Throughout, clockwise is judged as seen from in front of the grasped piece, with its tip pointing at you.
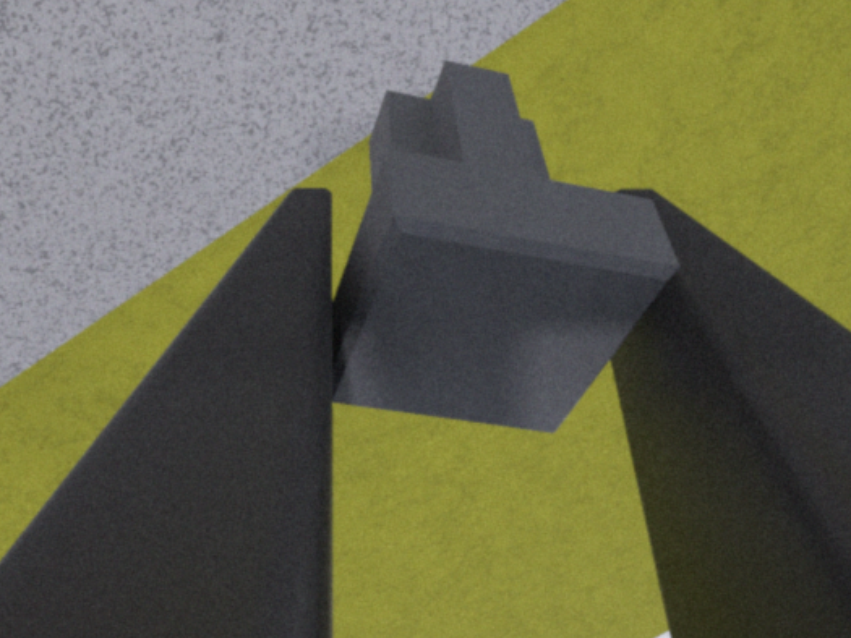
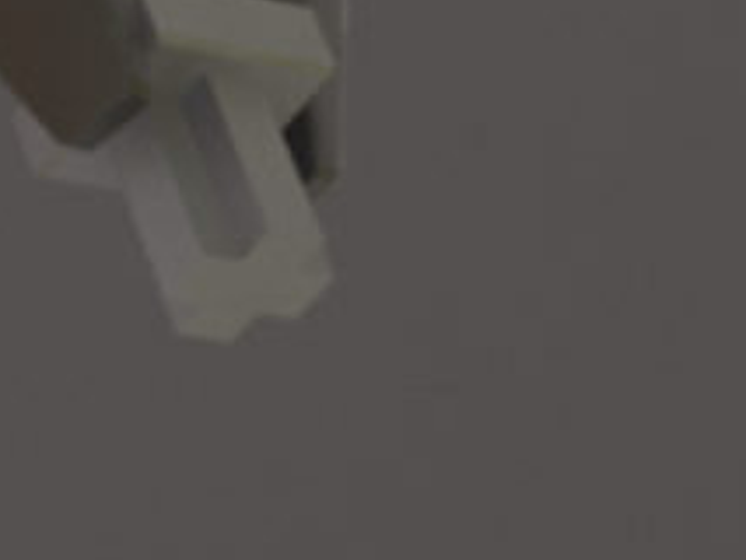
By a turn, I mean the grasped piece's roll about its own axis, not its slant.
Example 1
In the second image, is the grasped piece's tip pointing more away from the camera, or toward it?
toward

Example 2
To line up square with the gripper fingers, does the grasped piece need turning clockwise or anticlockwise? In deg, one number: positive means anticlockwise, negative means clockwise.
-14

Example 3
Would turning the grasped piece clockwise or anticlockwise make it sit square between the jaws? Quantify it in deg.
clockwise, 14°
